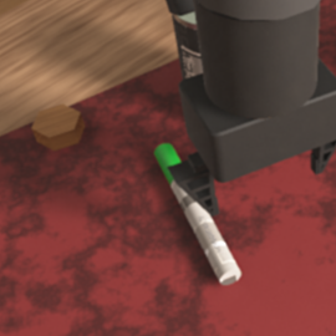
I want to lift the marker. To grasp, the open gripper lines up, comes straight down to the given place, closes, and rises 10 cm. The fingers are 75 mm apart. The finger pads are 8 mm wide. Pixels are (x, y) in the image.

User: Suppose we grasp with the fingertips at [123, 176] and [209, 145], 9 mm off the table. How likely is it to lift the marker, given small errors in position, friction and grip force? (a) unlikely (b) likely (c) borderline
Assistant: c
